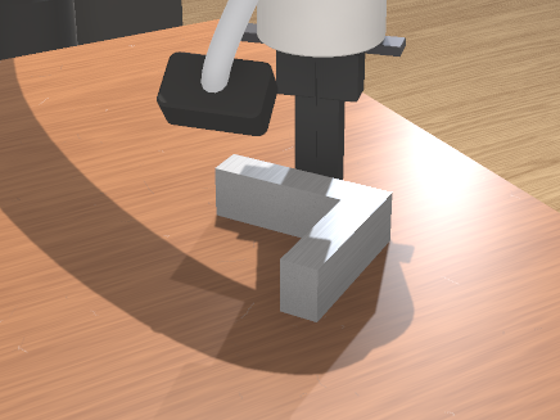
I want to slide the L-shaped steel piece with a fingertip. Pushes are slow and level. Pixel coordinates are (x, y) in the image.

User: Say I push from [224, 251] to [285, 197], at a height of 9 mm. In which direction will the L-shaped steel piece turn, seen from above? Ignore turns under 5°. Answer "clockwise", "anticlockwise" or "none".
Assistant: clockwise
